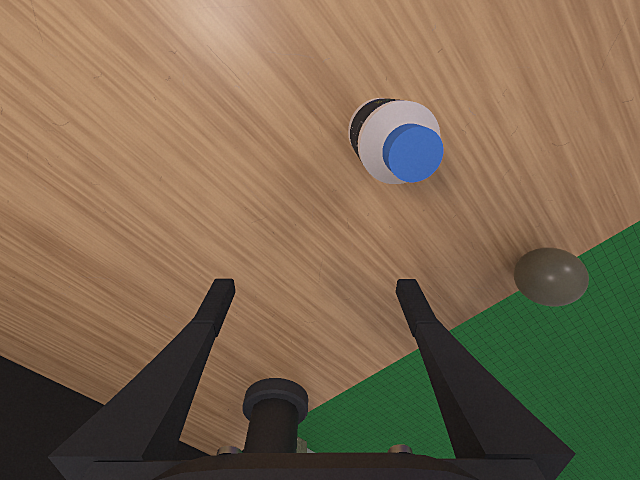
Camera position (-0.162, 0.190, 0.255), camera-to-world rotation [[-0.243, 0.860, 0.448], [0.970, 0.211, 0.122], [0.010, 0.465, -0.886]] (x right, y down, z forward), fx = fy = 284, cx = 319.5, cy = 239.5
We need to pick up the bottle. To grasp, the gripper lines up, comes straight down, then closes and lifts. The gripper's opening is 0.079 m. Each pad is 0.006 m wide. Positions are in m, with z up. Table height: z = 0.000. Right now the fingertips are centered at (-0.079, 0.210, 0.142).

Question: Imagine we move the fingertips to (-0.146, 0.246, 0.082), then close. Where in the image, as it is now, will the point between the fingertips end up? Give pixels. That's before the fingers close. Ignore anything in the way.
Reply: (403, 146)

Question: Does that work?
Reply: Yes

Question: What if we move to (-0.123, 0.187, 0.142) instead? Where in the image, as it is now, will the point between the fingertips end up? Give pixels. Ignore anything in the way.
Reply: (288, 191)

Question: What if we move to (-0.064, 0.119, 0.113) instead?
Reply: (154, 244)
